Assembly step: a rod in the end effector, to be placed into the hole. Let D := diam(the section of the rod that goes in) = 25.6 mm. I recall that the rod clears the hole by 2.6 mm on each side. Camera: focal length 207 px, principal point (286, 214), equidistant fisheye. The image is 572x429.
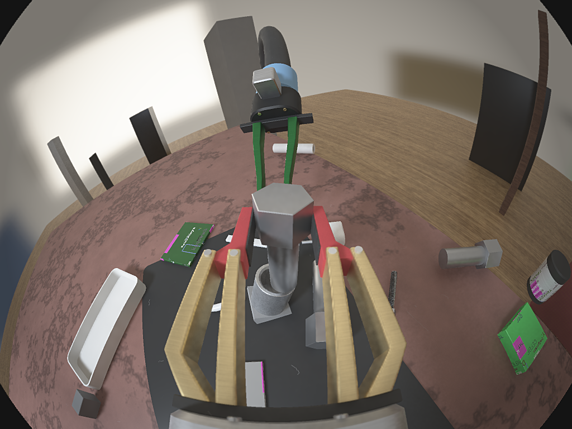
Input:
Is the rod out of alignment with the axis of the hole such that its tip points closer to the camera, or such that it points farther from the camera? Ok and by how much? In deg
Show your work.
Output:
Tip at (283, 281)
50 mm back along its center line: (282, 245)
If it were straight, that would be at (297, 245)
The difference has a component of 3.6 px closer to the camera
At about 0.84 px/mm, that's 3.6 / 0.84 = 4.3 mm
Its back end leans asin(4.3 / 50) = 5° that way, so its tip points farther from the camera
Final answer: farther, 5 degrees

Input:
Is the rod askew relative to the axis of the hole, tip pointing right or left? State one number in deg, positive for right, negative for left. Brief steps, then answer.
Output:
Tip at (283, 281)
50 mm back along its center line: (282, 245)
If it were straight, that would be at (297, 245)
The difference has a component of 13.9 px left
At about 1.27 px/mm, that's 13.9 / 1.27 = 10.9 mm
Its back end leans asin(10.9 / 50) = 13° that way, so its tip points right
Final answer: 13

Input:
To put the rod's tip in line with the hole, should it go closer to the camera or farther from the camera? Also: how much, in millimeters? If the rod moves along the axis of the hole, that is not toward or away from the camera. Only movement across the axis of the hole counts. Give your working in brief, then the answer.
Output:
Tip at (283, 281), hole at (276, 278)
Gap along the axis ≈ 3.2 mm
Pushed straight in, it lands at (283, 283)
Its miss has a component of 2.0 px closer to the camera
Scale that way ≈ 0.8 px/mm
Offset = 2.0 / 0.8 = 2.5 mm
Final answer: farther, 2.5 mm
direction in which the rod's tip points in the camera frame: [0.01, 0.80, 0.60]
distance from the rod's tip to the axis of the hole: 8.2 mm
